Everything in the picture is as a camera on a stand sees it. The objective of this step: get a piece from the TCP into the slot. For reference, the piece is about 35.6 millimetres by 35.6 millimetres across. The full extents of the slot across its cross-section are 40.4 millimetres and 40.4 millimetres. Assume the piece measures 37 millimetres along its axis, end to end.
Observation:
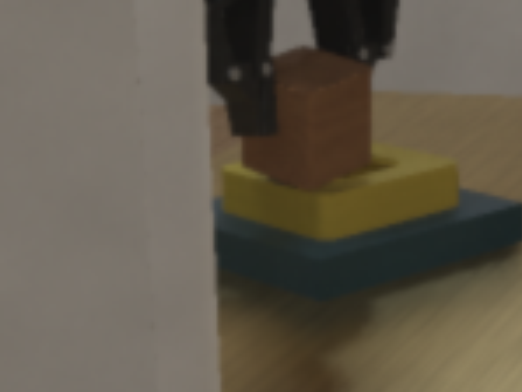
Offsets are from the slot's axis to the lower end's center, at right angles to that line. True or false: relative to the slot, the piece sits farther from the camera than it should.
False
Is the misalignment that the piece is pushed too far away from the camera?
No
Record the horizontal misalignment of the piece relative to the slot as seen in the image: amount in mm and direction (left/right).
7 mm left
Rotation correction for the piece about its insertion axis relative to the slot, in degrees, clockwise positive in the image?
+9.5
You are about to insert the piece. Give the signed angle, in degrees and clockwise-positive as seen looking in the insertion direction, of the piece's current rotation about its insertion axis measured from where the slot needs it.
-9.5°
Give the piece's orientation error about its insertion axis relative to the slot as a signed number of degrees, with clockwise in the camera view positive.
-9.5°
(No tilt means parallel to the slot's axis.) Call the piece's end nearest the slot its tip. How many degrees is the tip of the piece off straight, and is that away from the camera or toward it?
10.4°, away from the camera
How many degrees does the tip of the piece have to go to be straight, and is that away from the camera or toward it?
10.4°, toward the camera
